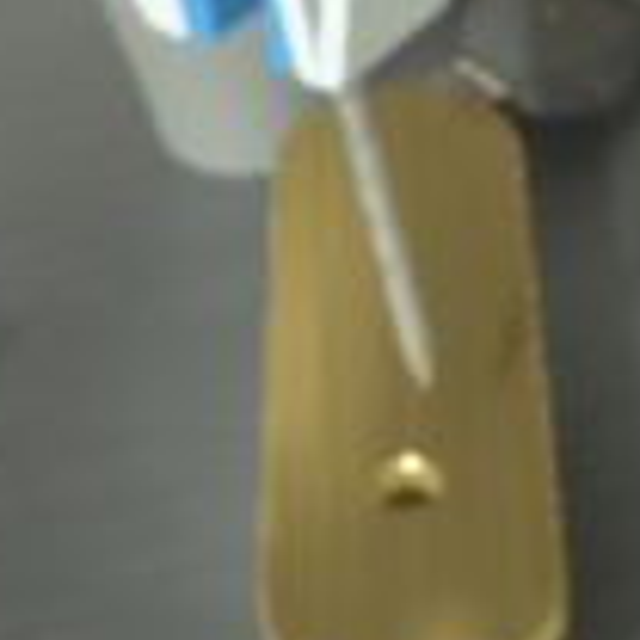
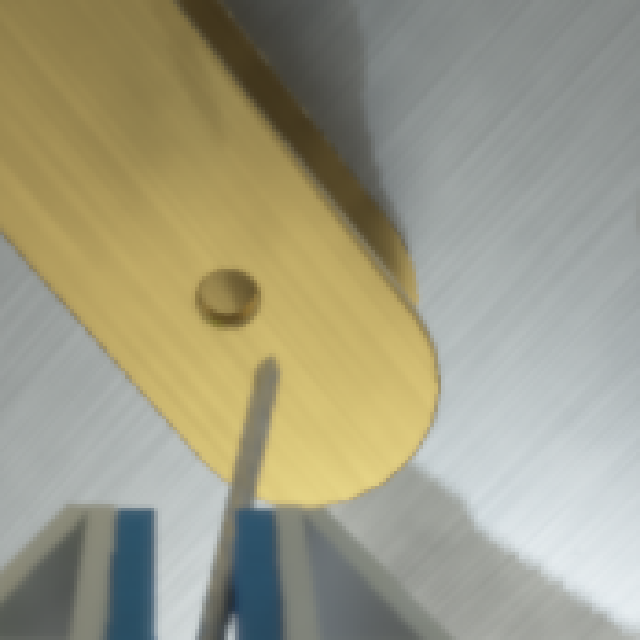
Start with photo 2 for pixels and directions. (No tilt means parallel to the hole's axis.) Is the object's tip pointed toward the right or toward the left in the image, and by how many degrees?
Toward the right, 7°

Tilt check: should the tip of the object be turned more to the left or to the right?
left

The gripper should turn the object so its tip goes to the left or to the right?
So the tip goes to the left.

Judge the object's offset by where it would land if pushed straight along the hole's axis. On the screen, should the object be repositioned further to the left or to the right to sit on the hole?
It should be repositioned further to the left.

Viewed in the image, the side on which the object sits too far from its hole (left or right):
Right
